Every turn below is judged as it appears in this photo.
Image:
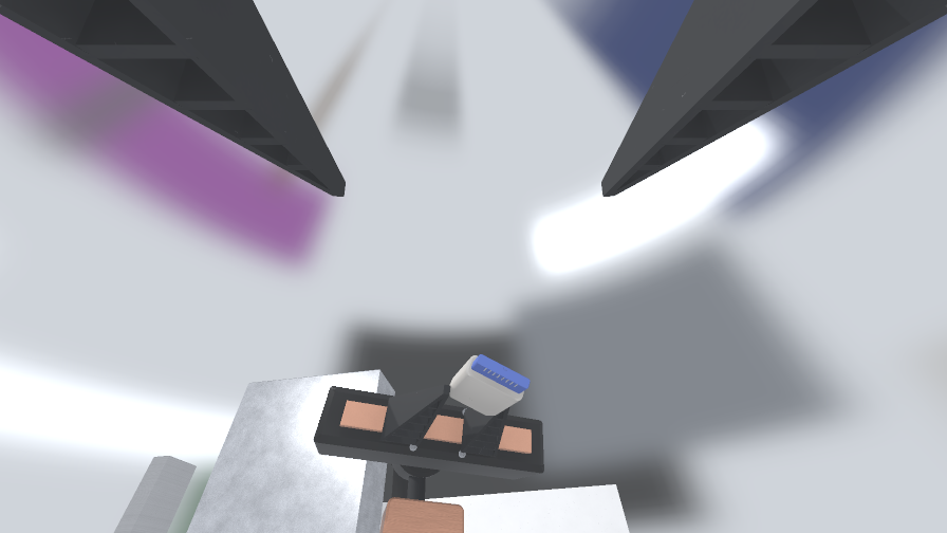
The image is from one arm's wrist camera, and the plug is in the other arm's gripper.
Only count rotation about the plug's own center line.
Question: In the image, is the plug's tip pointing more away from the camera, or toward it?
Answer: toward
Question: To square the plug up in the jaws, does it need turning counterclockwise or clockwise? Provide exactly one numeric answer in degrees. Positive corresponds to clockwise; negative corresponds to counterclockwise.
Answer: -17
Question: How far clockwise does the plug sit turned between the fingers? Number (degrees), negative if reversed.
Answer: 17
